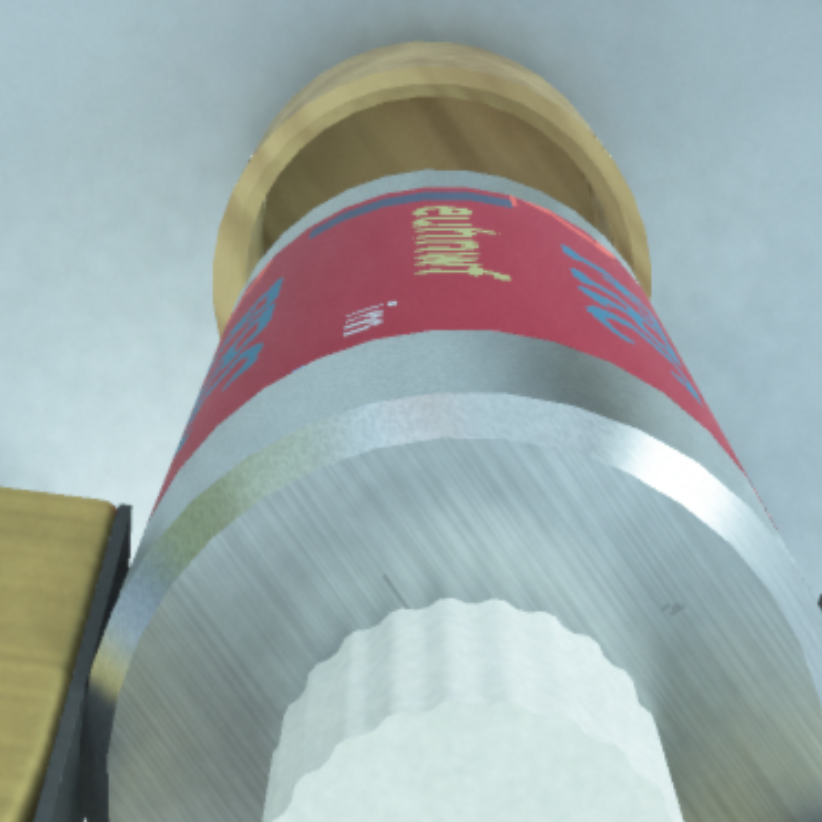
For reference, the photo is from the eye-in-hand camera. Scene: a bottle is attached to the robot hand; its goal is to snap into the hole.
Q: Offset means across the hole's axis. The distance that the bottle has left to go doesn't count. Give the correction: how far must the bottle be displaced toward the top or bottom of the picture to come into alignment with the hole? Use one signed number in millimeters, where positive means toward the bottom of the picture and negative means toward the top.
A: +2.1 mm
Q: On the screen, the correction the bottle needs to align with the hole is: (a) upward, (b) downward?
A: (b) downward
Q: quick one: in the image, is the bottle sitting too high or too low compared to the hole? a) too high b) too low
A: a
